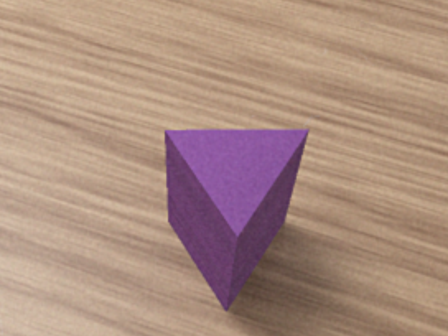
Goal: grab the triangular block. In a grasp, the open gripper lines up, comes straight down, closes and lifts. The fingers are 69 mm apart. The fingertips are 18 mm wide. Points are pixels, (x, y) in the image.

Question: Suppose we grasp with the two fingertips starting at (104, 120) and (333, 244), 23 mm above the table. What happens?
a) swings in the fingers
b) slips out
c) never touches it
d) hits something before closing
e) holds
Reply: e
